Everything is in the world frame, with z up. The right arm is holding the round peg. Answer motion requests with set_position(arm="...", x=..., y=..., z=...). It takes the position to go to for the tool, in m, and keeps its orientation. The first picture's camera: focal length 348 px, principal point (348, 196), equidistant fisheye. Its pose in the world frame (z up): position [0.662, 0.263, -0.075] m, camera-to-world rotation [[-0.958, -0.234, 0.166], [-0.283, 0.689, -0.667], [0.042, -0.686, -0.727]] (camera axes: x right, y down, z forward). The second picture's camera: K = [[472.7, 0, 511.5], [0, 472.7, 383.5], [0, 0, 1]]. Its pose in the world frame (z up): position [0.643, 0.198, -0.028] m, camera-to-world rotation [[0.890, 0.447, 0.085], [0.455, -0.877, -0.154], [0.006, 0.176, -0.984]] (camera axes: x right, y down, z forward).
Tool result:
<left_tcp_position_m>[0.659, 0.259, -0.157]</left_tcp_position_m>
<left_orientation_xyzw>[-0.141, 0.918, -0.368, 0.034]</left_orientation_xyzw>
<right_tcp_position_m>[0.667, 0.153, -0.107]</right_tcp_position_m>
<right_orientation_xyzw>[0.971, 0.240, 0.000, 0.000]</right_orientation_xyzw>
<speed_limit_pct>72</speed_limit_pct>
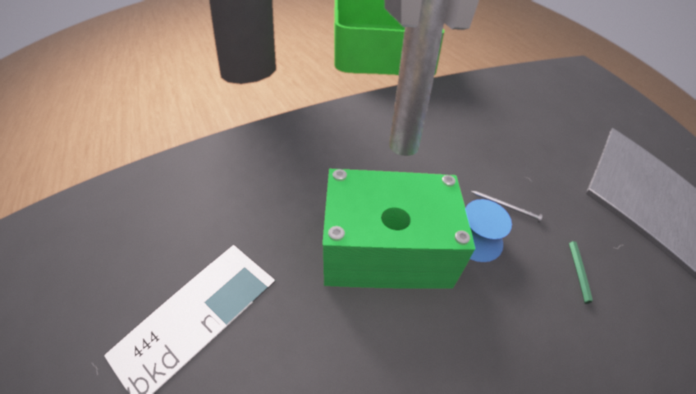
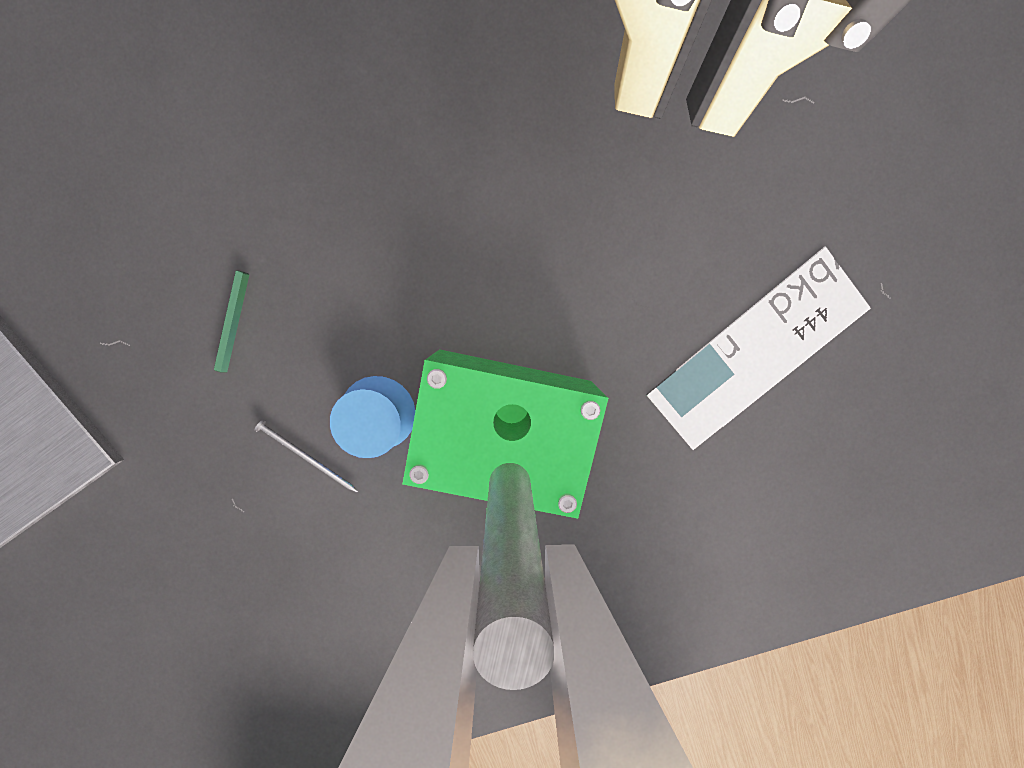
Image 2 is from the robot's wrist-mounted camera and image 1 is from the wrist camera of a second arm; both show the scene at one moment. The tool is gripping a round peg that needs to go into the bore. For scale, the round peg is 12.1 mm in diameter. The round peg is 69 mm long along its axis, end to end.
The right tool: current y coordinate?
0.153 m
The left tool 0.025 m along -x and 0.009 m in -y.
set_position(arm="left", x=0.634, y=0.250, z=-0.157)
